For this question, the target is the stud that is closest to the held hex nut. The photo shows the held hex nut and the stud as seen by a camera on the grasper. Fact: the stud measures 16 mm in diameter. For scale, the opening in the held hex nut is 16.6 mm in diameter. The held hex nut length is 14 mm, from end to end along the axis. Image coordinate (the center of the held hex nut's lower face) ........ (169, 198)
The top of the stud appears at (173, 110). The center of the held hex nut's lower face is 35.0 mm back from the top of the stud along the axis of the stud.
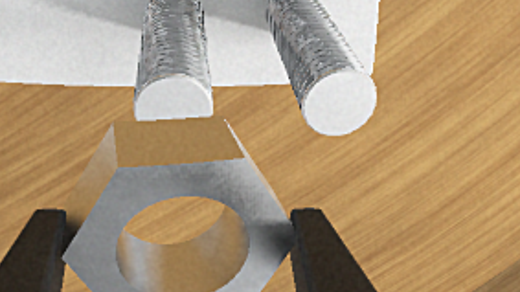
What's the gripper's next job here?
Tilt the held hex nut's rear end 8° left and 6° away from the camera, pivoting on its leading end. Shift the held hex nut 5 mm away from the camera. Then slide it straight on.
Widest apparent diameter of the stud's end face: 75 px
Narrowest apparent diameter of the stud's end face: 63 px
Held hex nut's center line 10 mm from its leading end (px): (179, 235)
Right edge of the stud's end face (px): (210, 110)
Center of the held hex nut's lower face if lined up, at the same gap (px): (171, 224)
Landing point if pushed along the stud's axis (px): (171, 88)
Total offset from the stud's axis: 5 mm
